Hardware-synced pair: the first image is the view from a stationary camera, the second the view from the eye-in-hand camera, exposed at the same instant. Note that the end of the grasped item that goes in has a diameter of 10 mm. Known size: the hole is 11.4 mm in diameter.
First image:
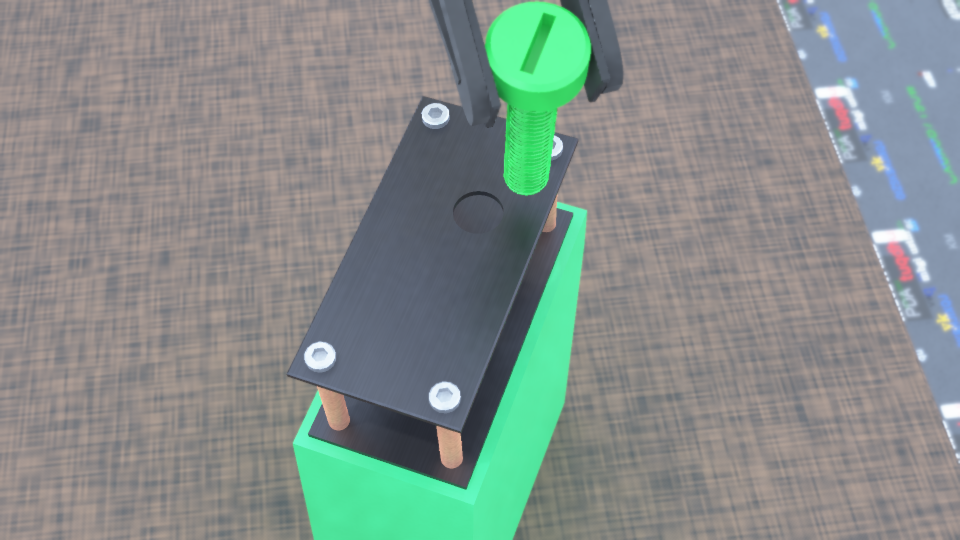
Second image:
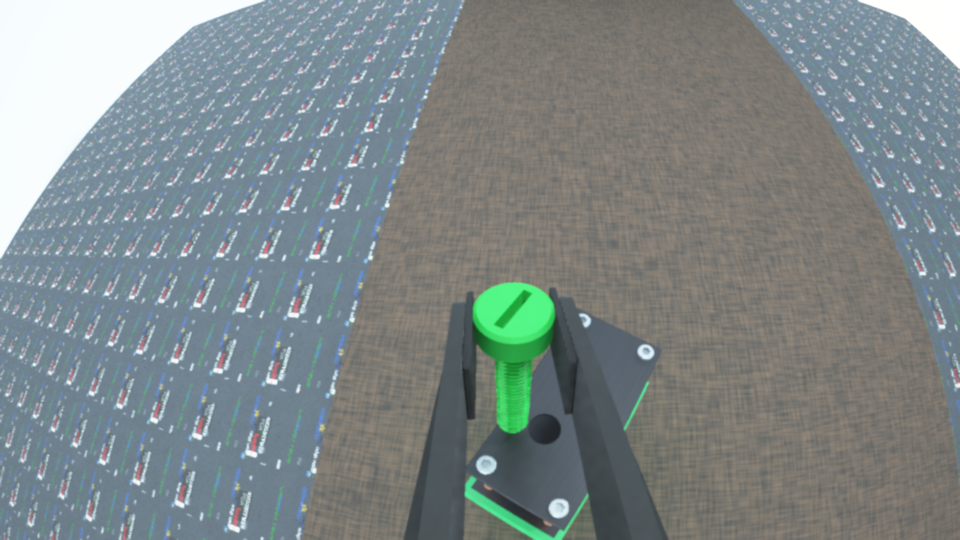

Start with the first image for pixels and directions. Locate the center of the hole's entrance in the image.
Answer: (478, 212)
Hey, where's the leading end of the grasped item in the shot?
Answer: (526, 176)
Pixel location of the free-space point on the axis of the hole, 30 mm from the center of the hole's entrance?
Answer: (474, 130)
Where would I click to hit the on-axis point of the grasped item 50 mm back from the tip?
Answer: (537, 51)
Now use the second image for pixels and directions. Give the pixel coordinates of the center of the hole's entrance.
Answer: (544, 428)
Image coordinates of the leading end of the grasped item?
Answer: (512, 420)
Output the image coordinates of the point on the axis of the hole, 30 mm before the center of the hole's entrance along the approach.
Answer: (552, 395)
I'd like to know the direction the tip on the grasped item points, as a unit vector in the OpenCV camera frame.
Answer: [0.07, 0.75, 0.66]
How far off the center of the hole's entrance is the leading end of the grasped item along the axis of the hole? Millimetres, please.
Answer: 10 mm
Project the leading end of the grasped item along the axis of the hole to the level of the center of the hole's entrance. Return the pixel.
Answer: (512, 429)
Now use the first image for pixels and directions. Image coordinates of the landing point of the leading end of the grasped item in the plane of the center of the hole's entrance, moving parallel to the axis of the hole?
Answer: (525, 201)
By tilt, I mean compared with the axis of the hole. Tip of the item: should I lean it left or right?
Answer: Right.
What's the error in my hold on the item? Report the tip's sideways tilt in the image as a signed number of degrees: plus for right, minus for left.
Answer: -2°
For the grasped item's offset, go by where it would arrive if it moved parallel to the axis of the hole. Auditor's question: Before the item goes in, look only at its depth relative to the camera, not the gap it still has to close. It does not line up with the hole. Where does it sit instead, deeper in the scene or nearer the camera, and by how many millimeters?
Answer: Deeper in the scene, 2 mm
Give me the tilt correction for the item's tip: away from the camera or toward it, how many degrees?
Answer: Toward the camera, 8°
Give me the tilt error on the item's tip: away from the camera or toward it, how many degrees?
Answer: Away from the camera, 8°
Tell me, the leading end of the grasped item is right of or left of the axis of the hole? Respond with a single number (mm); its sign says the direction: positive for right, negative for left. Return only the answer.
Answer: +11
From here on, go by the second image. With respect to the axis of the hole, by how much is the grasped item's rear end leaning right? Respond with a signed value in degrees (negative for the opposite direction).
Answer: -1
